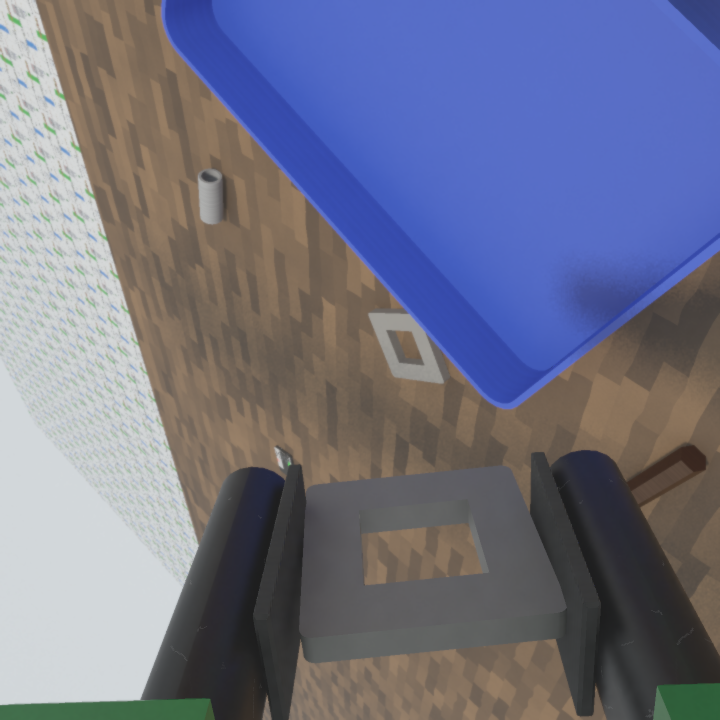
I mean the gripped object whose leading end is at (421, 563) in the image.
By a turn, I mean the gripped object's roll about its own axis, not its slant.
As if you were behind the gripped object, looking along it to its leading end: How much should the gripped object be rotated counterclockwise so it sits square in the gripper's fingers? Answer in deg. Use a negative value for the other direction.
-4
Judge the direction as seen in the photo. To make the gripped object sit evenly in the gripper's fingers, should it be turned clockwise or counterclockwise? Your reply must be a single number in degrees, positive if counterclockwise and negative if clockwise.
-4
